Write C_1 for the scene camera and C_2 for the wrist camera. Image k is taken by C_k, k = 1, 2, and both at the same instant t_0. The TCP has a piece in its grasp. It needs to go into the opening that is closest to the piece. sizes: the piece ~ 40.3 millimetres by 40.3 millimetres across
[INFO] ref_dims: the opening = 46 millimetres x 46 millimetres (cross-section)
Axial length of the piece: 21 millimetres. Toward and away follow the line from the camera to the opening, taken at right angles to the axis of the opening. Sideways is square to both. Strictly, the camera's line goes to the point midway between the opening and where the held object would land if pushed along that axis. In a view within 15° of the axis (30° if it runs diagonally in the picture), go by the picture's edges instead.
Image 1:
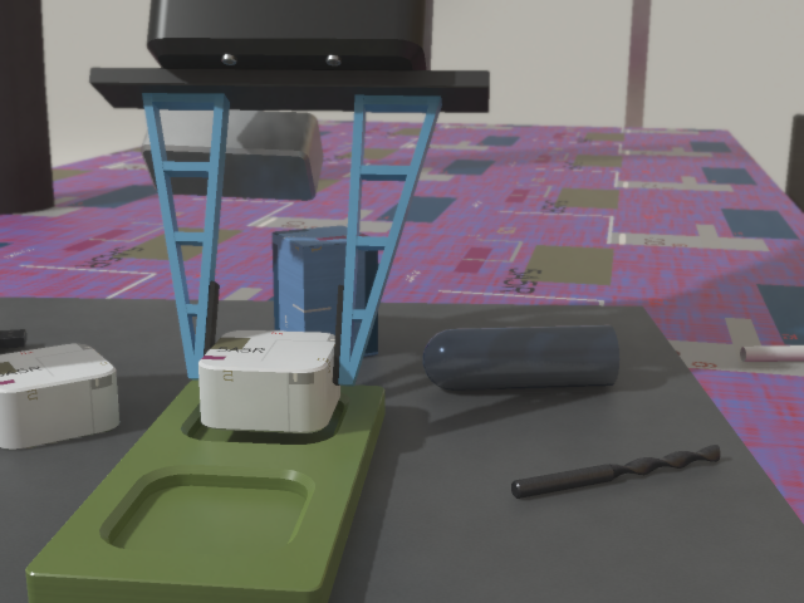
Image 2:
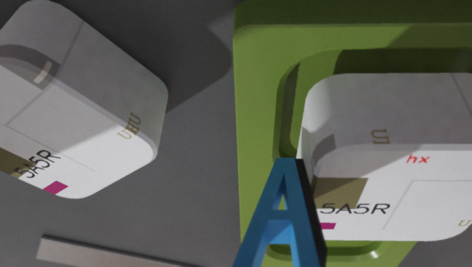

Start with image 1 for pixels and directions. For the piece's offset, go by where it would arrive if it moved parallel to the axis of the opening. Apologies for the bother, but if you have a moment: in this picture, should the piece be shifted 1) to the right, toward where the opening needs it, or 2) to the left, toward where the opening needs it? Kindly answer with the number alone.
2
